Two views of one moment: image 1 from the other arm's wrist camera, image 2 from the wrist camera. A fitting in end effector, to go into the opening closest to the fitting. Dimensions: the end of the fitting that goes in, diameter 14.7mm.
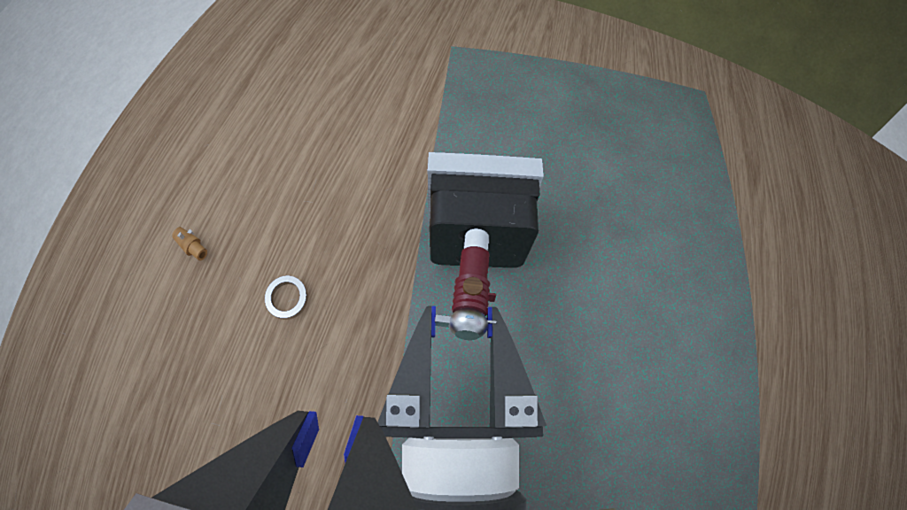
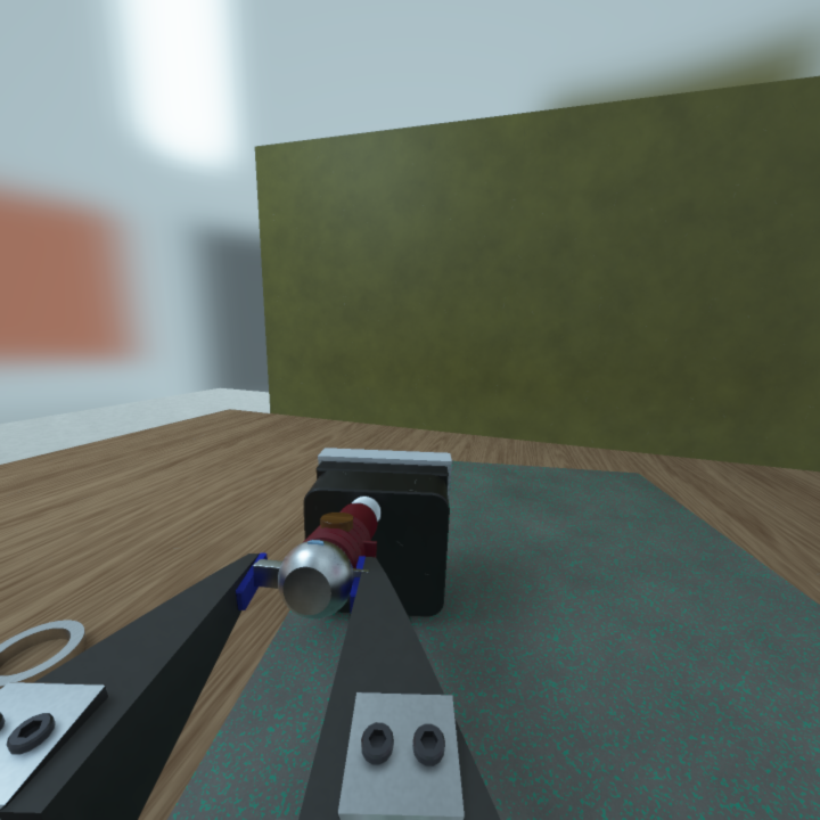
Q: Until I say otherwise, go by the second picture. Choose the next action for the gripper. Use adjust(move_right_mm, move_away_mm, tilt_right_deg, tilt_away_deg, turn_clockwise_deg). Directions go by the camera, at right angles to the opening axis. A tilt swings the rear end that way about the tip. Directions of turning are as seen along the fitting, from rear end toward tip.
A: adjust(-1.8, 7.4, 7, 7, 0)
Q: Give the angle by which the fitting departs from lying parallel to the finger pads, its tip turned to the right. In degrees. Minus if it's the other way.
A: 6
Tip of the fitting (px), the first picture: [477, 235]
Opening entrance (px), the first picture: [470, 235]
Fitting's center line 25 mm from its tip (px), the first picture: [473, 269]
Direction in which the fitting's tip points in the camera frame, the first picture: [0.11, -0.83, 0.54]
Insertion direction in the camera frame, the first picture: [0.03, -0.92, 0.40]
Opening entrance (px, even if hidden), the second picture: [358, 520]
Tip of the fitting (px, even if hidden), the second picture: [365, 511]
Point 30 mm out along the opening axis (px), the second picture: [345, 559]
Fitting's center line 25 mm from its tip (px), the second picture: [350, 532]
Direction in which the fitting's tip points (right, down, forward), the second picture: [0.10, -0.06, 0.99]
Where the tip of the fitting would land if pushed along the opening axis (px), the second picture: [366, 508]
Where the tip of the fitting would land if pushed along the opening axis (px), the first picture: [477, 231]
